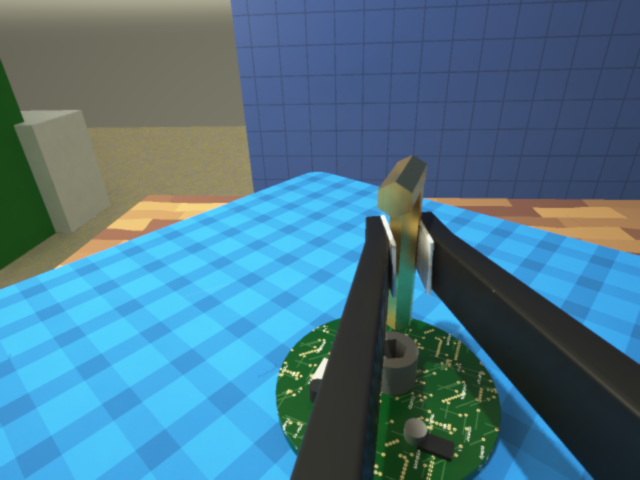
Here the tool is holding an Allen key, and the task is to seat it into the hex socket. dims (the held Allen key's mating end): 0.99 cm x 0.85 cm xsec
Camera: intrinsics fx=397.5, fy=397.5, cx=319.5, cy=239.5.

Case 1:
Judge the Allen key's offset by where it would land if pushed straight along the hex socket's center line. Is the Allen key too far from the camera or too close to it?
Too far from the camera, by 5.5 mm.
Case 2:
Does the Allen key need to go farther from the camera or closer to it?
Closer to the camera, by 5.5 mm.
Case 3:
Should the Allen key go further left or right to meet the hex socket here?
left
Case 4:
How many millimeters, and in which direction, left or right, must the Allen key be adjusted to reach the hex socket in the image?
1.1 mm, left
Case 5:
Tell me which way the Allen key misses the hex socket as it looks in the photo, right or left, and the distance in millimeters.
Right, 1.1 millimeters
